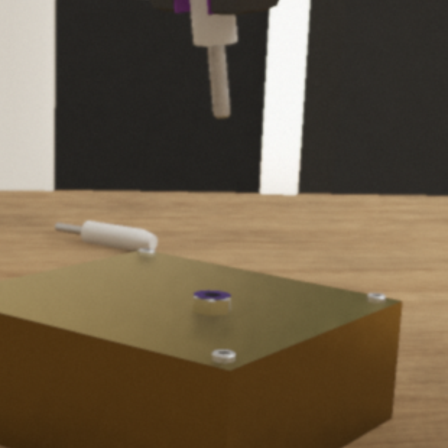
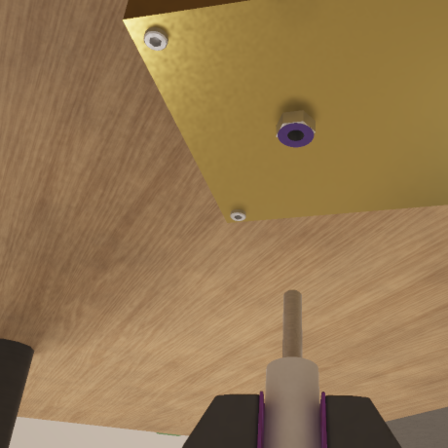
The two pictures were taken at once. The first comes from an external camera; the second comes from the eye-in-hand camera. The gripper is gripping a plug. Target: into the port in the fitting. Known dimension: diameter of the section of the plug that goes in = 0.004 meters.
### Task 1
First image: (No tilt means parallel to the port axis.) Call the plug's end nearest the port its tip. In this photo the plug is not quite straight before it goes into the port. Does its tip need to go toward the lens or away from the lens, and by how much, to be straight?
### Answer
Toward the lens, 8°
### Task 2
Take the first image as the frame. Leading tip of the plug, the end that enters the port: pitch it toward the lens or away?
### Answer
Toward the lens
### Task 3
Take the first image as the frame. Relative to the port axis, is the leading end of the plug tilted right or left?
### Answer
right
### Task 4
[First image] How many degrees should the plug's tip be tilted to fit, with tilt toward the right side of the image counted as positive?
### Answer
-7°
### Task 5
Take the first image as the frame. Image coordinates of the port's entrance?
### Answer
(212, 294)
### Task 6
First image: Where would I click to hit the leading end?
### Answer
(222, 116)
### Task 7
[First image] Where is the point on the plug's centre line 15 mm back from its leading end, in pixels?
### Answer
(216, 54)
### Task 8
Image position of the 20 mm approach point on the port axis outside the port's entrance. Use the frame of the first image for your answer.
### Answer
(215, 217)
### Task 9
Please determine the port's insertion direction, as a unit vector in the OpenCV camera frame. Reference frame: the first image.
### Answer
[-0.06, 0.96, 0.26]
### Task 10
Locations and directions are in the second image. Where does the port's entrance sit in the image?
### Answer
(295, 135)
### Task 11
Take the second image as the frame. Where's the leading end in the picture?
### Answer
(292, 293)
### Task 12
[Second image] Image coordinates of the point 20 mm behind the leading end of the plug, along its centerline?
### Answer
(292, 379)
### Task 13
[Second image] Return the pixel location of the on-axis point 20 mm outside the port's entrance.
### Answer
(295, 197)
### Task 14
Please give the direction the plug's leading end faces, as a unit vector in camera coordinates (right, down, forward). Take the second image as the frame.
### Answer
[0.02, -0.74, 0.67]
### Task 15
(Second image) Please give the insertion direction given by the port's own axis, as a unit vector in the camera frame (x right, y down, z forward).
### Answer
[0.02, -0.85, 0.52]
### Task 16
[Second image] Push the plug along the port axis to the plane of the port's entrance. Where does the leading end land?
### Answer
(293, 135)
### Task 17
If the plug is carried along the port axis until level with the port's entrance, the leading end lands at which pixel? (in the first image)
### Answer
(214, 295)
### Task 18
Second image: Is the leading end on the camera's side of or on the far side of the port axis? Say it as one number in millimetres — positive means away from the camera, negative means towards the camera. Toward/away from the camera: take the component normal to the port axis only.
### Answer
0.1
